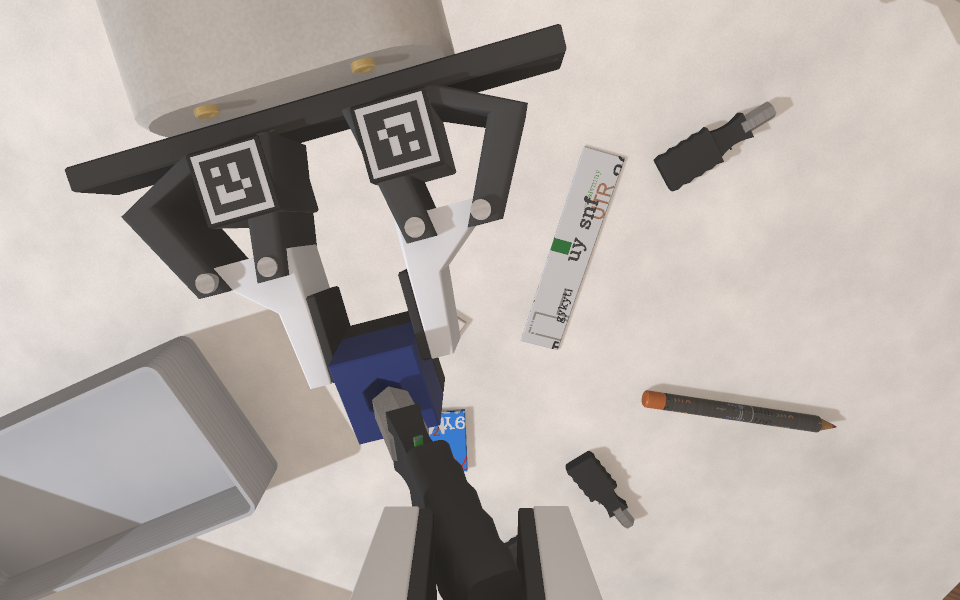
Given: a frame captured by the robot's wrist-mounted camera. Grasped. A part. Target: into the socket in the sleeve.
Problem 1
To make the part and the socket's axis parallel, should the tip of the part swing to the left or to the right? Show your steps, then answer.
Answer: Tip at (390, 403)
50 mm back along its center line: (466, 561)
If it were straight, that would be at (343, 577)
The difference has a component of 114.9 px to the right
At about 6.64 px/mm, that's 114.9 / 6.64 = 17.3 mm
Its tail end leans asin(17.3 / 50) = 20° that way, so its tip points to the left
Answer: Right

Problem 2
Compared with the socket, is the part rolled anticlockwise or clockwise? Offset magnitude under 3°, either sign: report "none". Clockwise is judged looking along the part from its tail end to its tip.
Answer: Clockwise

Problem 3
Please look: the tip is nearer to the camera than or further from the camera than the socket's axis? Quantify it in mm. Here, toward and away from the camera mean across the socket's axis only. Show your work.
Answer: Tip at (390, 403), socket at (384, 397)
Gap along the axis ≈ 1.6 mm
Pushed straight in, it lands at (391, 399)
Its miss has a component of 0.7 px further from the camera
Scale that way ≈ 3.8 px/mm
Offset = 0.7 / 3.8 = 0.2 mm
Answer: Further, 0.2 mm
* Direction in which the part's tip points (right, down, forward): [-0.37, -0.33, 0.87]
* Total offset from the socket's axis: 1.7 mm
